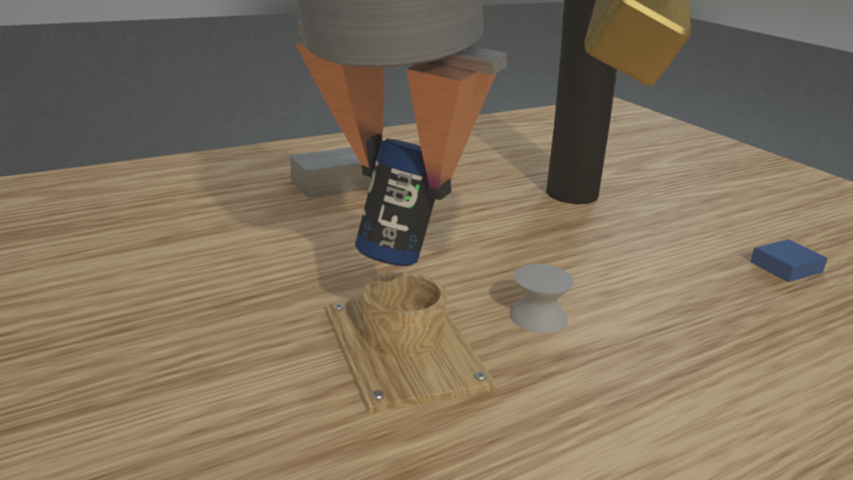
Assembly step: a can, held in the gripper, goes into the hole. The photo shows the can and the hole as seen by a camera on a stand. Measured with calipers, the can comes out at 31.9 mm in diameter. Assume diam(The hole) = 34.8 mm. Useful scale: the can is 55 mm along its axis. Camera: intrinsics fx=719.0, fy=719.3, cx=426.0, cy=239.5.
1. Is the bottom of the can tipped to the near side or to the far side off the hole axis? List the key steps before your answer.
If it were straight, the can would be seen about 62° from end-on
It's seen about 76° from end-on
Its top leans 76 - 62 = 14° to the far side, so its bottom points to the near side
Final answer: Near side

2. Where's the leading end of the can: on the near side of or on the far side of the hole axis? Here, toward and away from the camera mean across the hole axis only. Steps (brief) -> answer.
Bottom at (385, 256), hole at (405, 292)
Gap along the axis ≈ 16.9 mm
Pushed straight in, it lands at (384, 286)
Its miss has a component of 5.6 px to the far side
Scale that way ≈ 1.02 px/mm
Offset = 5.6 / 1.02 = 5.5 mm
Final answer: Far side

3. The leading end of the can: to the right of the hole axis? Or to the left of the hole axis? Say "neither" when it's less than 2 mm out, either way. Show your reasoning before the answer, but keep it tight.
Bottom at (385, 256), hole at (405, 292)
Gap along the axis ≈ 16.9 mm
Pushed straight in, it lands at (384, 286)
Its miss has a component of 20.6 px left
Scale that way ≈ 2.02 px/mm
Offset = 20.6 / 2.02 = 10.2 mm
Final answer: Left

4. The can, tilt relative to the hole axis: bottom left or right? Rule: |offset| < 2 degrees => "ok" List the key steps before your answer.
Bottom at (385, 256)
50 mm back along its center line: (412, 157)
If it were straight, that would be at (387, 159)
The difference has a component of 24.4 px right
At about 2.15 px/mm, that's 24.4 / 2.15 = 11.3 mm
Its top leans asin(11.3 / 50) = 13° that way, so its bottom points left
Final answer: Left
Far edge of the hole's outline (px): (405, 275)
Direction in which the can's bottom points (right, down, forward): [-0.27, 0.94, 0.21]
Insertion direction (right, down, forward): [-0.05, 0.90, 0.44]
